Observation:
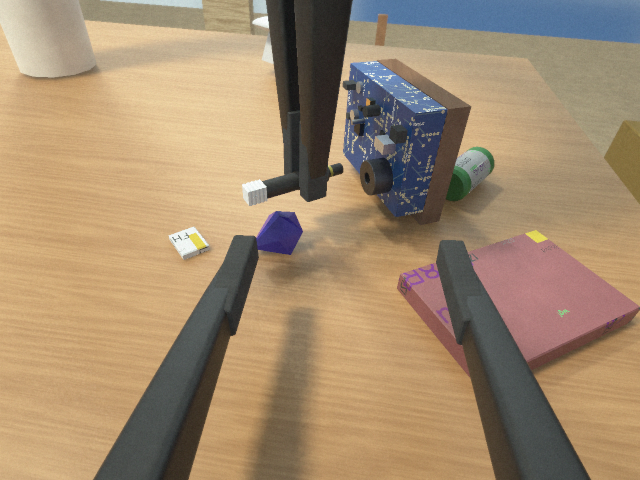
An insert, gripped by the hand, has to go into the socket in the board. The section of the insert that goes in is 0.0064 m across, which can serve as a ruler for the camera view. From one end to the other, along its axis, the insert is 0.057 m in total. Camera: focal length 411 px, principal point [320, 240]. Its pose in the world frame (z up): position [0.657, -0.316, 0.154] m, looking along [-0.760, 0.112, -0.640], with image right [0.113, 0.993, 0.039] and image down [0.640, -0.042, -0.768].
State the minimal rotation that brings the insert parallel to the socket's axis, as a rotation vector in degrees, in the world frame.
[-1, 0, -11]
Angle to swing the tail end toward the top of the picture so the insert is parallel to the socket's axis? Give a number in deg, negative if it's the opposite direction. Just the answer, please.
6
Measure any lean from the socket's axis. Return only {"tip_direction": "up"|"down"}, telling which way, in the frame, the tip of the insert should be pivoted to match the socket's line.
{"tip_direction": "down"}
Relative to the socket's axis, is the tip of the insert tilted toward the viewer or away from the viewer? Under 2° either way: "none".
Away
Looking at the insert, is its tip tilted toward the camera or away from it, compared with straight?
away
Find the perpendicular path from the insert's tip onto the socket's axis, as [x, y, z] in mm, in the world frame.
[-0.5, -0.1, -9.7]
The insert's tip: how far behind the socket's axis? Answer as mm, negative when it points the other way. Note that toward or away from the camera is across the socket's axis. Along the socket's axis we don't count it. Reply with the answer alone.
-5.7
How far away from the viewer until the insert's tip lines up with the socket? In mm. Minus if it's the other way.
5.7
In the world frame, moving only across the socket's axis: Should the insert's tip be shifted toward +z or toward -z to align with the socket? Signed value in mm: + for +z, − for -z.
-9.7
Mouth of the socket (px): [366, 178]
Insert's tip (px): [340, 168]
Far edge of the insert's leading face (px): [337, 168]
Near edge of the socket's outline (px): [369, 177]
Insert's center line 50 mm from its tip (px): [258, 191]
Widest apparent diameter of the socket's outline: 12 px
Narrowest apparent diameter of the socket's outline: 5 px
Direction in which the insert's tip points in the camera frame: [0.86, -0.31, 0.41]
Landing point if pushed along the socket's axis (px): [369, 164]
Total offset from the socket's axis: 9.7 mm
